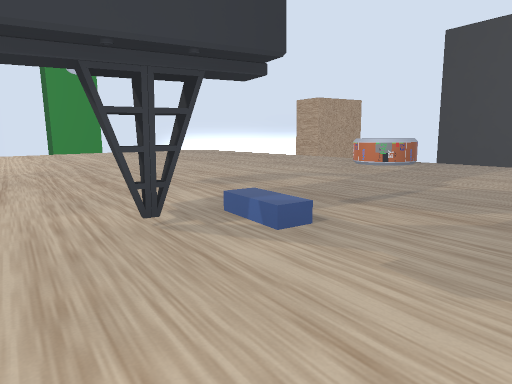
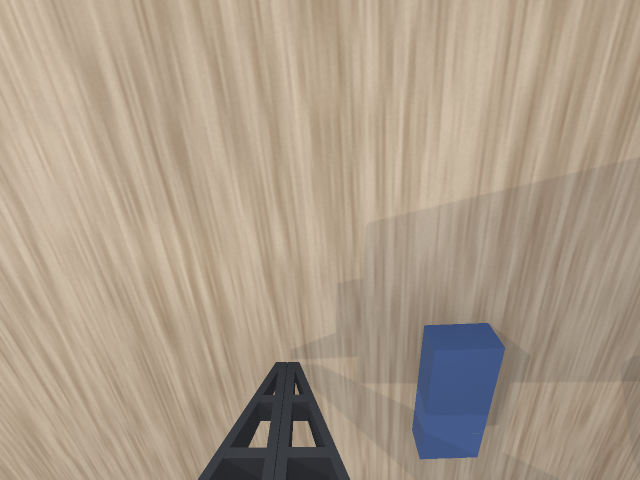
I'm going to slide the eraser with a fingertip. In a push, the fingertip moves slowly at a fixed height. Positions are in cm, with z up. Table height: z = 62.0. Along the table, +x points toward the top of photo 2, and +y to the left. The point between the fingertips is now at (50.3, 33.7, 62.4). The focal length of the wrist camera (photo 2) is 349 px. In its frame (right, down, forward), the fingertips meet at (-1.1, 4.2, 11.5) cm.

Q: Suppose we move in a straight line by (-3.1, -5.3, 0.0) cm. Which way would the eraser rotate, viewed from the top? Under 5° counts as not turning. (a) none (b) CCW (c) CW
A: b

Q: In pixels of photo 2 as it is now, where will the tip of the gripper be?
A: (435, 428)

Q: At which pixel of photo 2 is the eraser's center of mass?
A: (452, 394)

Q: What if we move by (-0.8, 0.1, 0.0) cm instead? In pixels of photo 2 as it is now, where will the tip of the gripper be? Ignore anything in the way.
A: (285, 384)

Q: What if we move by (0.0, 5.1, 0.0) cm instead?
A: (131, 367)
